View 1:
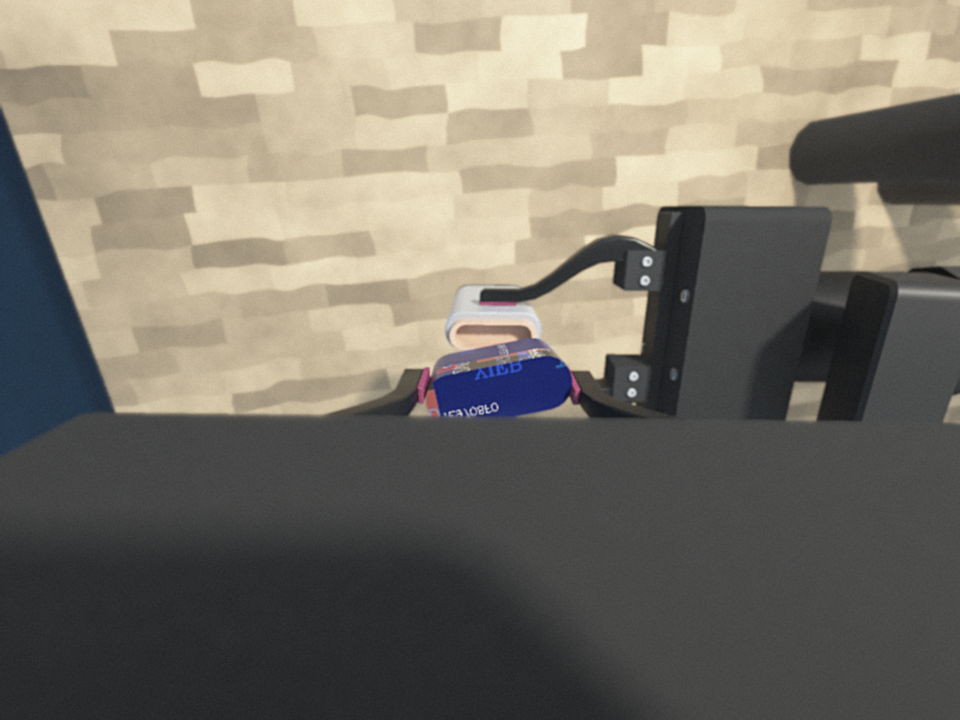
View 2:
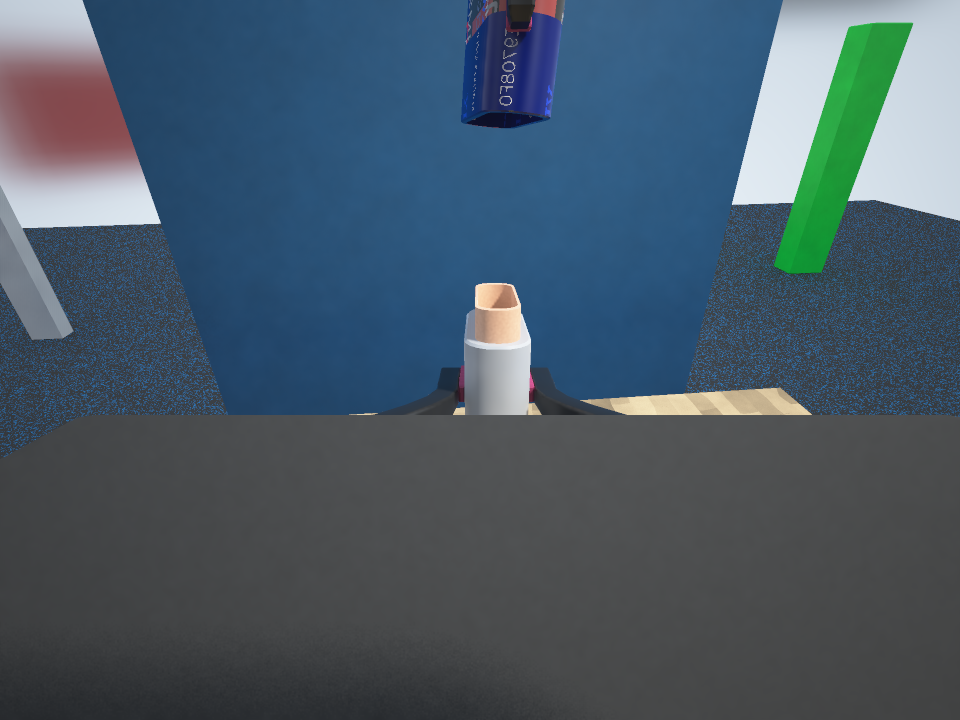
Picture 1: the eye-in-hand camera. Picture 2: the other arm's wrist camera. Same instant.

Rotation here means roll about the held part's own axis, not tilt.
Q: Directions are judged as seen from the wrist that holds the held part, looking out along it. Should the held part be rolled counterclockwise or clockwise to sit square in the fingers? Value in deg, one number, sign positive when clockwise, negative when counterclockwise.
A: 12
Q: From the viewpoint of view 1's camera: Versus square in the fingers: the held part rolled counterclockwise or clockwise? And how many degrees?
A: 12° counterclockwise
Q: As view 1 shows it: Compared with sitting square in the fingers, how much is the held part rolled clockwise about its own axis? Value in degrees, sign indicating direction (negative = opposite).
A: -12
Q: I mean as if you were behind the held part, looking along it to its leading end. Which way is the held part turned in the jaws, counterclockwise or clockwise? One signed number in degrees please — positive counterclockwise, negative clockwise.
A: 12
